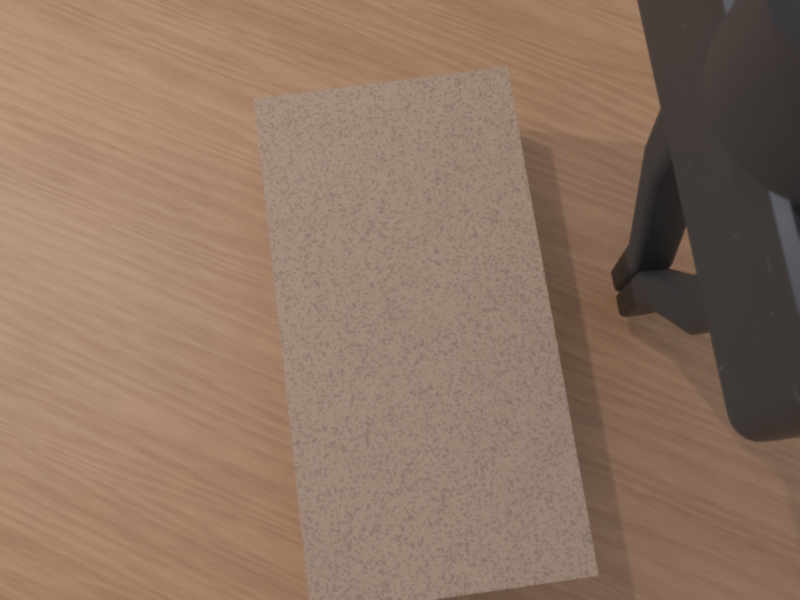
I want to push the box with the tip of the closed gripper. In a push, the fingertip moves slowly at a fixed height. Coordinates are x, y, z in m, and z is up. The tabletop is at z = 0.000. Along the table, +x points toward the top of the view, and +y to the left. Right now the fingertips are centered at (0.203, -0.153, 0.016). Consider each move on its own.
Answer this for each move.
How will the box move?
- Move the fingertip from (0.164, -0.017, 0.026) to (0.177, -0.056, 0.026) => It slides along with almost no turn.
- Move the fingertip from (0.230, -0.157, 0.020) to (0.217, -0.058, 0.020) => It slides, and turns counterclockwise by about 30° (seen from above).
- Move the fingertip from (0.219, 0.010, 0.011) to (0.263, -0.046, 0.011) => It slides, and turns clockwise by about 20° (seen from above).
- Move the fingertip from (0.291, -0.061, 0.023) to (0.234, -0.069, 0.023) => It slides along with almost no turn.
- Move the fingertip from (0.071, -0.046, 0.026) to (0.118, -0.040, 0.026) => It slides, and turns clockwise by about 10° (seen from above).
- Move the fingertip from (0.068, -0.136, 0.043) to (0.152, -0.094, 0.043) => It slides along with almost no turn.
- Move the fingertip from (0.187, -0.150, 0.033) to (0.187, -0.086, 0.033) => It slides along with almost no turn.
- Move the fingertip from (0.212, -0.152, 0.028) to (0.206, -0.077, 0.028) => It slides, and turns counterclockwise by about 15° (seen from above).
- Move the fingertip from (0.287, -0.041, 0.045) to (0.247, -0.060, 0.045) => It slides along with almost no turn.
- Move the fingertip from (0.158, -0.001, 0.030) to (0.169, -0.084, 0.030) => It slides, and turns counterclockwise by about 15° (seen from above).
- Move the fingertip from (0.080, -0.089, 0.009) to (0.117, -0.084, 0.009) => It slides along with almost no turn.
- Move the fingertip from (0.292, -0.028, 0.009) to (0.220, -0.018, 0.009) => It slides, and turns counterclockwise by about 20° (seen from above).
